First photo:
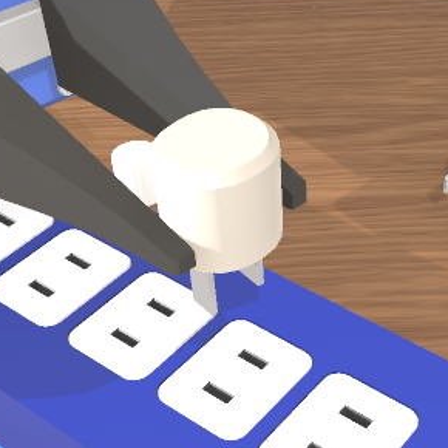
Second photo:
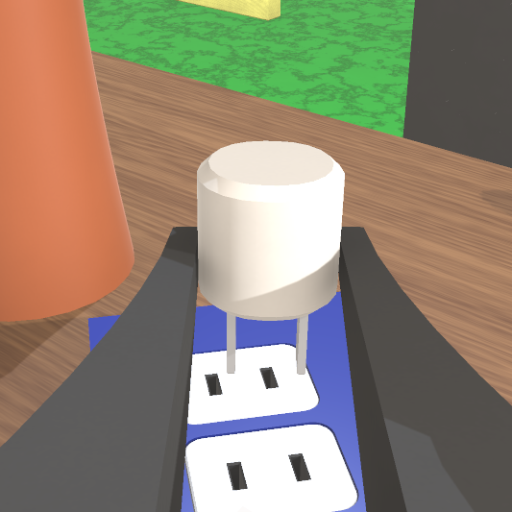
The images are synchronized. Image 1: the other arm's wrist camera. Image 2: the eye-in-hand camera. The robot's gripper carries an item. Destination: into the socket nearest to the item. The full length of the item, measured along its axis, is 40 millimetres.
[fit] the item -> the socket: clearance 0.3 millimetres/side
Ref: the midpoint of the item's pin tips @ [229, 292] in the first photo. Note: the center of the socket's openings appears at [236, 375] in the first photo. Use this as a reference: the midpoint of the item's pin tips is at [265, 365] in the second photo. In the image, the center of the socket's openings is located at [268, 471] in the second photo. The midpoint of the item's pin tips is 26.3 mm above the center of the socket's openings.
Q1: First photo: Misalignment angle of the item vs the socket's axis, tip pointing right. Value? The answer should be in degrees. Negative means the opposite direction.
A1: 0

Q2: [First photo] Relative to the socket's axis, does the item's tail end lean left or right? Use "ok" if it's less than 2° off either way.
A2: ok

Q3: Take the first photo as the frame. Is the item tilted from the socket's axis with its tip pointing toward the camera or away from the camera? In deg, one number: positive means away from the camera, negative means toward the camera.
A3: 2

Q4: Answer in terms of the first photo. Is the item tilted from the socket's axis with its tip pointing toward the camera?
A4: No

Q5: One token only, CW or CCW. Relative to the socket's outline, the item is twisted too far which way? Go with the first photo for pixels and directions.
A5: CW

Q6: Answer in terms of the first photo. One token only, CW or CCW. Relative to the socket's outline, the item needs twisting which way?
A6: CCW

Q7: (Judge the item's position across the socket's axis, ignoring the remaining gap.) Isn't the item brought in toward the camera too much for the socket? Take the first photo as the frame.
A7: No

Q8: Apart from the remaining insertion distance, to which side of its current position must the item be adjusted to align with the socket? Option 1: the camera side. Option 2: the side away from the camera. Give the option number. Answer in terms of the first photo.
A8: 1
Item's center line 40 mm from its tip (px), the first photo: [214, 140]
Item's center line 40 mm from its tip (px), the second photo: [271, 163]
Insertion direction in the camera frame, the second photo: [0.00, 0.87, 0.50]
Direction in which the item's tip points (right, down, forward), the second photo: [-0.01, 0.88, 0.47]
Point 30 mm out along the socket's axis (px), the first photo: [226, 282]
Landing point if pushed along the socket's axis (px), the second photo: [264, 472]
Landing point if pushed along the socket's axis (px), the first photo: [237, 373]

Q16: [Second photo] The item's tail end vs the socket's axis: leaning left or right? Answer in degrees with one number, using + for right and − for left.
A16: 1
